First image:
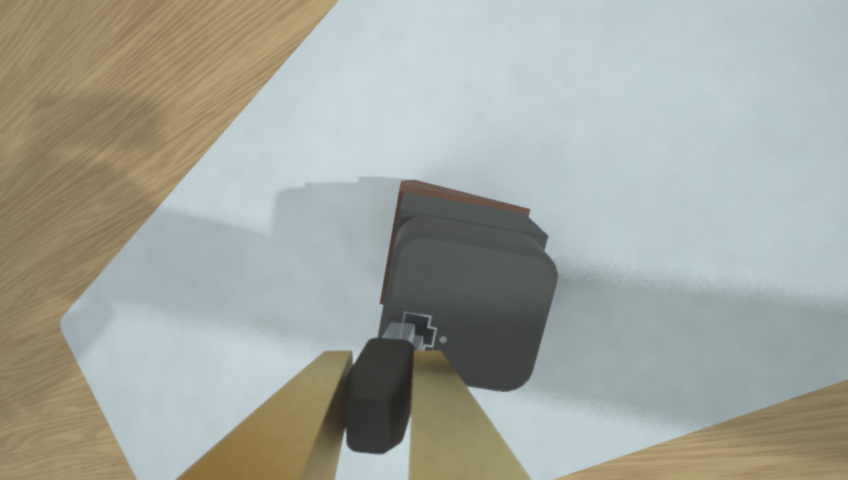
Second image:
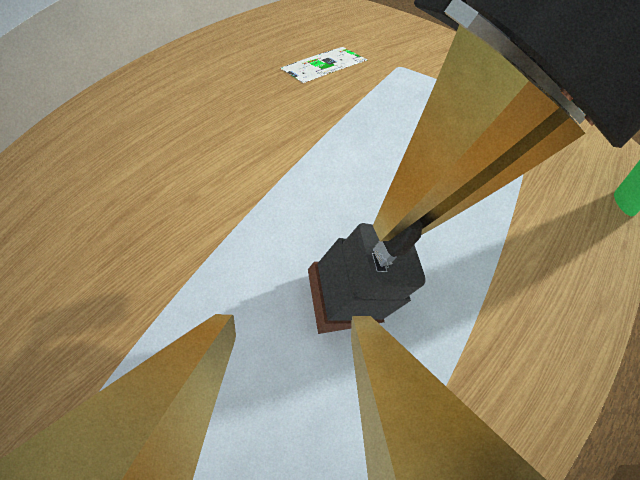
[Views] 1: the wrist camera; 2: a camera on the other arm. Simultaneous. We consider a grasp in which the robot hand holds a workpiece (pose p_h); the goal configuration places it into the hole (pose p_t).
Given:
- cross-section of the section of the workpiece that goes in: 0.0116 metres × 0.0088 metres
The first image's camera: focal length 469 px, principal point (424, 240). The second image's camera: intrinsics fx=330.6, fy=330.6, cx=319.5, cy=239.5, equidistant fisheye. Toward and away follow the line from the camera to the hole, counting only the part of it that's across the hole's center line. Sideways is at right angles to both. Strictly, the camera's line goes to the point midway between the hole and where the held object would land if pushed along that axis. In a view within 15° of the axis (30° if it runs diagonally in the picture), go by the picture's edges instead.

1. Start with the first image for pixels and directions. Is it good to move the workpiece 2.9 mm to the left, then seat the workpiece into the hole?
Not yet. That move goes the wrong way. Swing the workpiece's rear end 9° to the right, pivoting on its tip. Turn it 10° clockwise, as seen from its rear end. Move the workpiece 2.9 mm to the right. Then push it straight in.
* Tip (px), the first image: (402, 342)
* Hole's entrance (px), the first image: (413, 334)
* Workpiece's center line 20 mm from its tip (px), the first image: (386, 381)
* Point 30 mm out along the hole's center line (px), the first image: (411, 395)
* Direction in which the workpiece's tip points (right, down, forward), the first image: [0.14, -0.23, 0.96]
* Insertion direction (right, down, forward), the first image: [0.00, -0.26, 0.97]
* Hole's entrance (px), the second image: (379, 262)
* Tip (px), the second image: (381, 257)
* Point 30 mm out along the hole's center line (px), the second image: (409, 234)
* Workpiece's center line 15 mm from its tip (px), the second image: (392, 243)
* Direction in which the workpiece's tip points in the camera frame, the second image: [-0.28, 0.55, 0.79]
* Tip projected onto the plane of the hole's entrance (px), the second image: (375, 262)
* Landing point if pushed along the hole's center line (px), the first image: (403, 333)
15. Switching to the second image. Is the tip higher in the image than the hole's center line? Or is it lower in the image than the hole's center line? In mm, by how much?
1.6 mm higher
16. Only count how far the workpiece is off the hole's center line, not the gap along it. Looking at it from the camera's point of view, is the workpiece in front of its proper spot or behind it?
front
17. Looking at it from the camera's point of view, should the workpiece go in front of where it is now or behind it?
behind
